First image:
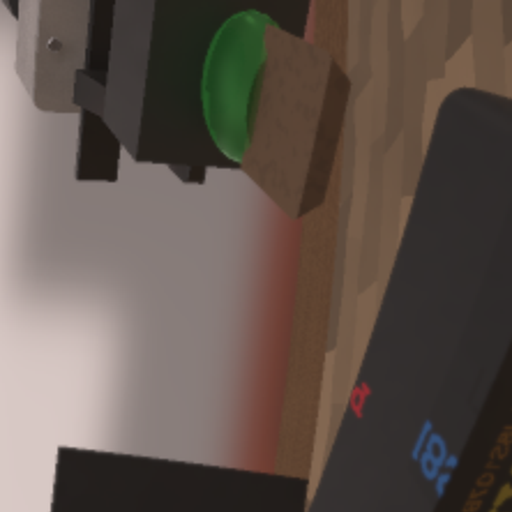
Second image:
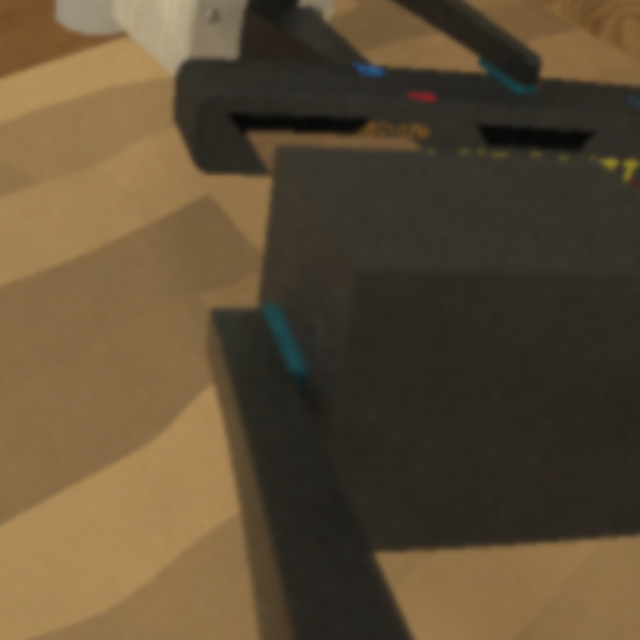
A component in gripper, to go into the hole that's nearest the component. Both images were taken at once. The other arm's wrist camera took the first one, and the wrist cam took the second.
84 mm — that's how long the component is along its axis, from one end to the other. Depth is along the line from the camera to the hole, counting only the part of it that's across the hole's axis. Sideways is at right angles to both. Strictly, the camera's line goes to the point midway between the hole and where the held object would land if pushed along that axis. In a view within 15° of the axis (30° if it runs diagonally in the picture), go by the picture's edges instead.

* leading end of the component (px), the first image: (326,142)
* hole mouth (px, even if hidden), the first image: (440,232)
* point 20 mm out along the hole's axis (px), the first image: (374,177)
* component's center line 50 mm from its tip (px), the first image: (223,71)
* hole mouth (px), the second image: (299,126)
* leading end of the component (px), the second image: (327,146)
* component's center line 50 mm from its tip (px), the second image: (427,275)
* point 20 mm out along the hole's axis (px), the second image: (326,161)
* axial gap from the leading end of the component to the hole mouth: 27.7 mm
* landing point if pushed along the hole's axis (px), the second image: (289,99)
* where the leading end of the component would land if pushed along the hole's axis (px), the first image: (414,211)
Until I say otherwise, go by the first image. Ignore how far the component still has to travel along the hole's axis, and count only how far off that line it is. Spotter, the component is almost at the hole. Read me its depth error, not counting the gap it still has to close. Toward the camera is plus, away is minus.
+5.9 mm
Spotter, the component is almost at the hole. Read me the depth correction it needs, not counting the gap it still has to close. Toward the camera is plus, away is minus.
-5.9 mm
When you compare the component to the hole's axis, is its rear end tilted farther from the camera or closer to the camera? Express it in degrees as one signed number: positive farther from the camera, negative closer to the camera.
0
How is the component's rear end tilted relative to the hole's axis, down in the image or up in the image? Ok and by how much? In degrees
0 degrees
